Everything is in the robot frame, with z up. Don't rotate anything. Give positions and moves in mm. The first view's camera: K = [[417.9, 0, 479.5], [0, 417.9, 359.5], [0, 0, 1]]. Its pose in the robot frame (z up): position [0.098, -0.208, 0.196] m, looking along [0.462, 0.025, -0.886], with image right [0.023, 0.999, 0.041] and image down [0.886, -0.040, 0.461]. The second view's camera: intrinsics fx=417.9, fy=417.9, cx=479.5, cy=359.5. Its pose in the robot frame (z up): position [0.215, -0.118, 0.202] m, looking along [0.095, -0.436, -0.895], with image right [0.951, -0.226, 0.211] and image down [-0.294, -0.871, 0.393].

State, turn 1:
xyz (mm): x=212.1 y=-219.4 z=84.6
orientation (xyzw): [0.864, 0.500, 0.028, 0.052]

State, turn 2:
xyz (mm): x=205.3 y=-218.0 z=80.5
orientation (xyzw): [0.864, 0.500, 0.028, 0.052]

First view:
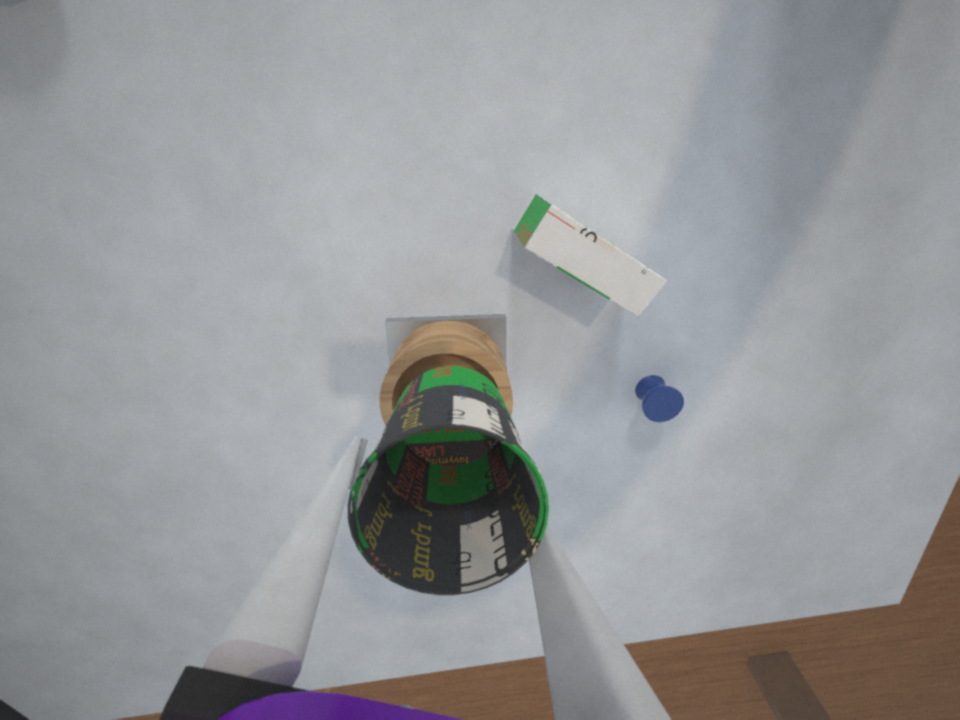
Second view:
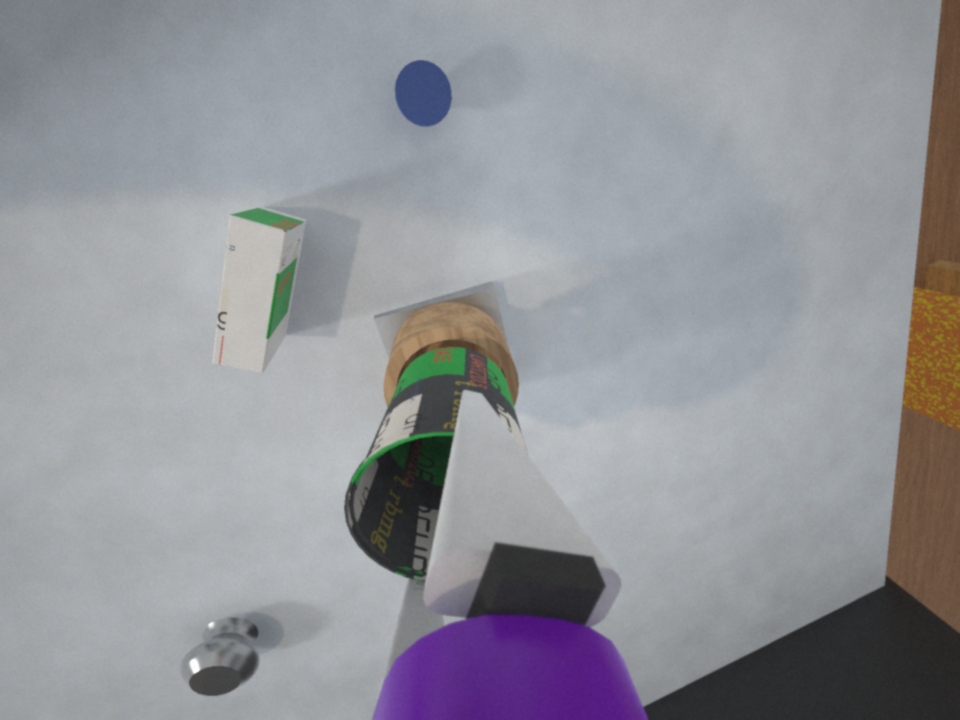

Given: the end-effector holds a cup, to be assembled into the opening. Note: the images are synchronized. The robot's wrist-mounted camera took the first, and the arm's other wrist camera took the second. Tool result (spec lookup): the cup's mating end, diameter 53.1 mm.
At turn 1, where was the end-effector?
x=212.1 y=-219.4 z=84.6
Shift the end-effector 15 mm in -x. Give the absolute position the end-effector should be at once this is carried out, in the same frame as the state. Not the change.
x=190.3 y=-218.0 z=80.5
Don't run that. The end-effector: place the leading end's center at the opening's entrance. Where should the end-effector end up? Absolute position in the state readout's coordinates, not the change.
x=206.0 y=-220.9 z=67.3
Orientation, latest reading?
[0.864, 0.500, 0.028, 0.052]
